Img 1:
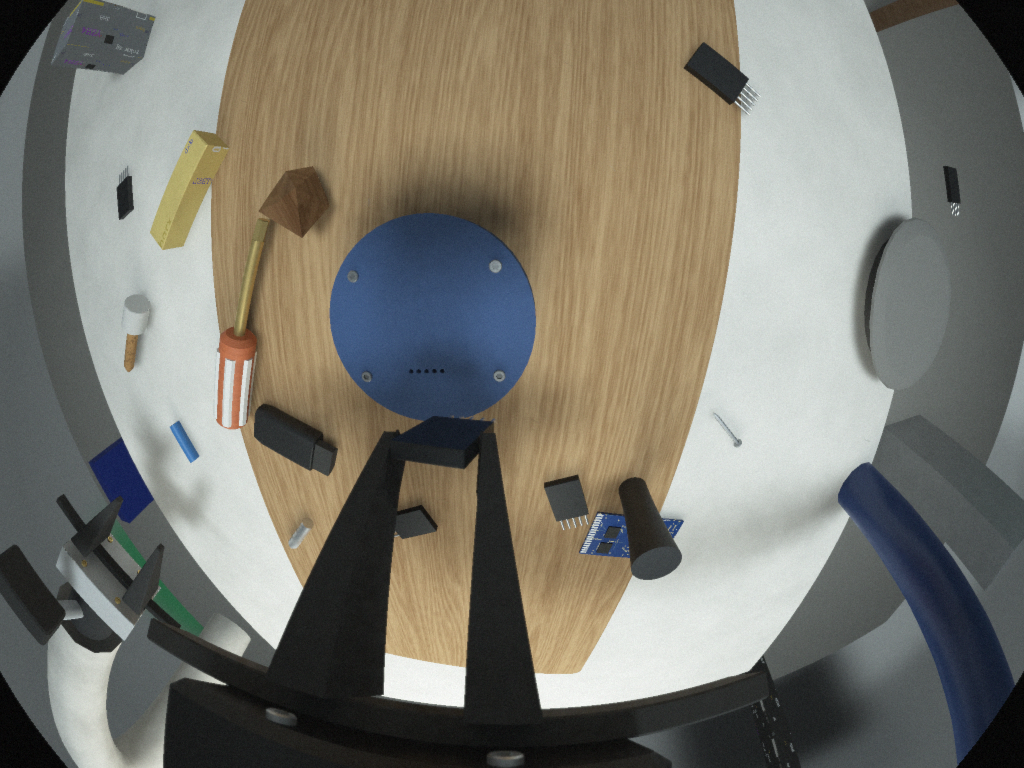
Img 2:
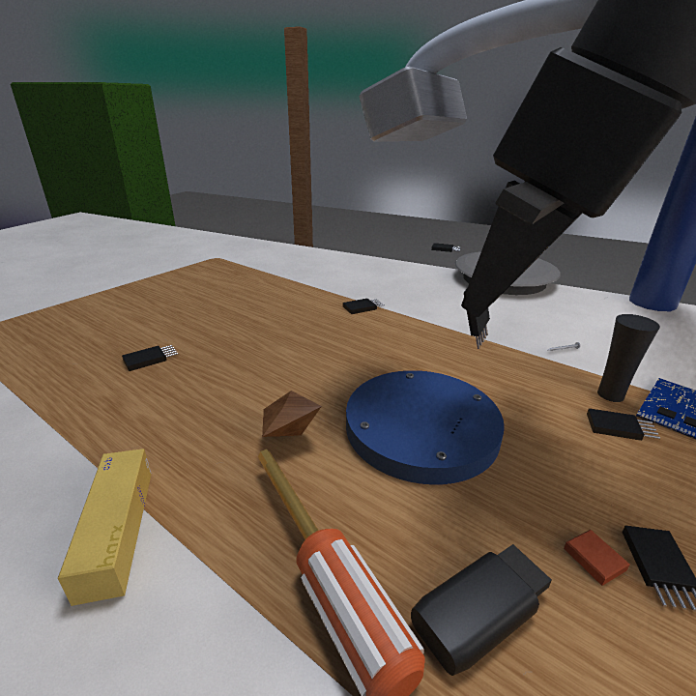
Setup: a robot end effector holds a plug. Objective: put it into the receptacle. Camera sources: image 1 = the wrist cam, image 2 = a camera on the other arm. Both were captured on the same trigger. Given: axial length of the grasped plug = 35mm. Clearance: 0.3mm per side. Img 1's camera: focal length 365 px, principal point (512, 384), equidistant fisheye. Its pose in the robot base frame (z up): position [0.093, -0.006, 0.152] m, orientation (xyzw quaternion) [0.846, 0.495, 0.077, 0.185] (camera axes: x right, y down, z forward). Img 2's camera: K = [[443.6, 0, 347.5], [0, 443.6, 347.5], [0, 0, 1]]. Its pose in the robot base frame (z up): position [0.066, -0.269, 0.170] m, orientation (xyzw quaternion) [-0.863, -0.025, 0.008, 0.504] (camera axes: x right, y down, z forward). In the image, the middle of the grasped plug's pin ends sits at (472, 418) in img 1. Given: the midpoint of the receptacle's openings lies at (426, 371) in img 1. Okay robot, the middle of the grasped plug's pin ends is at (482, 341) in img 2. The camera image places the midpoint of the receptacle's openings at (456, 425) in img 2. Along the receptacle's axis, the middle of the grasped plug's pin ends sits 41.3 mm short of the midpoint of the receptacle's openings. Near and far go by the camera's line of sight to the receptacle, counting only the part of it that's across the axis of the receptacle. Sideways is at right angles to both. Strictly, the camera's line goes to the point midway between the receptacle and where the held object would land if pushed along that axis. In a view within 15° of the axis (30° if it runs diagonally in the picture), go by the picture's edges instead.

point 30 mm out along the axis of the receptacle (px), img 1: (404, 401)
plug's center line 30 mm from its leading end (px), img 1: (434, 447)
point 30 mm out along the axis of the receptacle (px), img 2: (464, 380)
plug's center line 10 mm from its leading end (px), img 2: (480, 326)
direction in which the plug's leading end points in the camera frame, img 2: [0.28, 0.84, 0.47]
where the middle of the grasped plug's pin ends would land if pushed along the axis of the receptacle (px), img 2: (471, 401)
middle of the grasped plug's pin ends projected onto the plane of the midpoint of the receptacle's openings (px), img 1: (487, 371)

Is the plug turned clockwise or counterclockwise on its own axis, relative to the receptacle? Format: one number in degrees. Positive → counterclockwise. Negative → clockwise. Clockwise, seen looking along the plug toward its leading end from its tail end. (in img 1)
-2

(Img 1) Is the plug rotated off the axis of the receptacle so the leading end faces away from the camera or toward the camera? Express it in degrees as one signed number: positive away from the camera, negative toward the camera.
8

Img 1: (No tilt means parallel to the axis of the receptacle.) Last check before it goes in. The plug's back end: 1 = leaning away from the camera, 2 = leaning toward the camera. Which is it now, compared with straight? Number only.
2

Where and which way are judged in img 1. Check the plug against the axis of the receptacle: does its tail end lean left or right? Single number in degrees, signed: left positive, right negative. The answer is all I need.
15

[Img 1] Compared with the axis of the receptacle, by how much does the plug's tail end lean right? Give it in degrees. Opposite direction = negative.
-15

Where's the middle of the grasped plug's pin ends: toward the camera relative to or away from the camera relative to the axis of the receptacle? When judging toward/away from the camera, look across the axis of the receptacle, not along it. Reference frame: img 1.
toward

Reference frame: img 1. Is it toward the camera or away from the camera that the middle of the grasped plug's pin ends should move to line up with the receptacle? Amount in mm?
away, 13.3 mm
